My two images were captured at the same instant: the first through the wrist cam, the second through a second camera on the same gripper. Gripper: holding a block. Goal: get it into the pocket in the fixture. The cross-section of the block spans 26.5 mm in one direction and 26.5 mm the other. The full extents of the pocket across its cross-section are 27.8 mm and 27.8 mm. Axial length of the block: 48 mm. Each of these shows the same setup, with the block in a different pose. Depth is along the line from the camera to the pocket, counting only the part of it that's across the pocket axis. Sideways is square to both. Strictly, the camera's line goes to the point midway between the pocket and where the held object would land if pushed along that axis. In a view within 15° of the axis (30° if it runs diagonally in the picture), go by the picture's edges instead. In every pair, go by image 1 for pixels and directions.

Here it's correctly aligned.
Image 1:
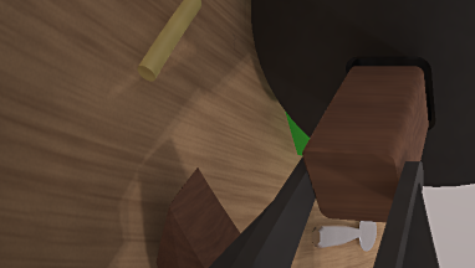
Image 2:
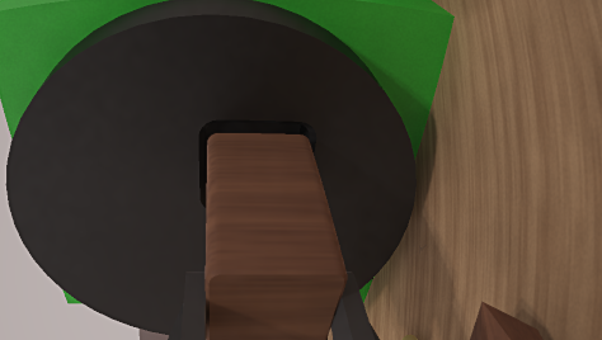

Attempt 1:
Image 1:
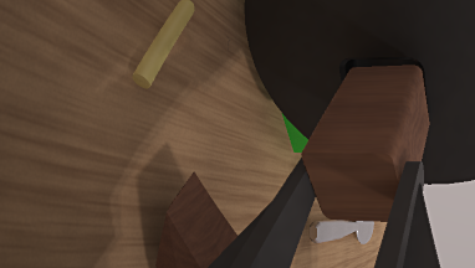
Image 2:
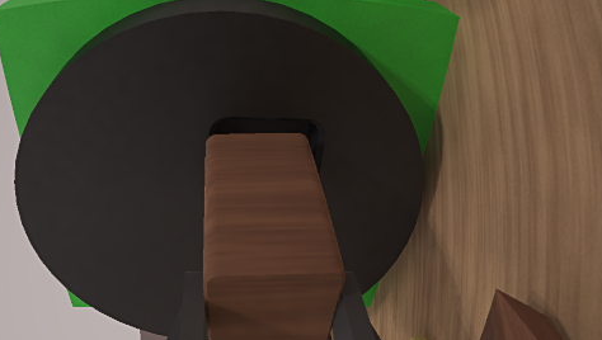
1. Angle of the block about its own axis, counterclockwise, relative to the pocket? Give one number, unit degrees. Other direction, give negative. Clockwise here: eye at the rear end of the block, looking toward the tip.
2.5
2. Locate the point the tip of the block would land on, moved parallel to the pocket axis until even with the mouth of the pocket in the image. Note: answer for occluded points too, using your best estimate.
(391, 94)

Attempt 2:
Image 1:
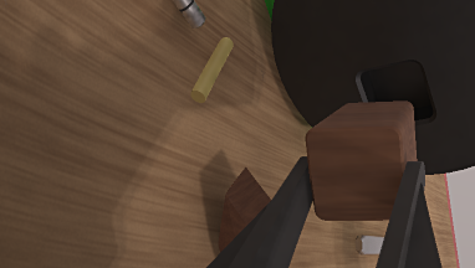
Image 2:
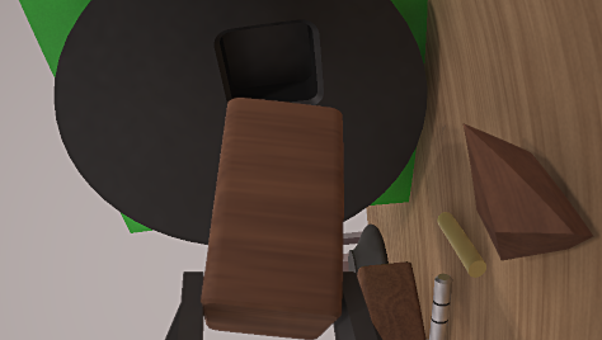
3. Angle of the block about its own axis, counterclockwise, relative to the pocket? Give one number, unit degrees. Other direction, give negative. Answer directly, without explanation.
-11.2
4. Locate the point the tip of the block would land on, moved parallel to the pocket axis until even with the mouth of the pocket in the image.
(396, 96)
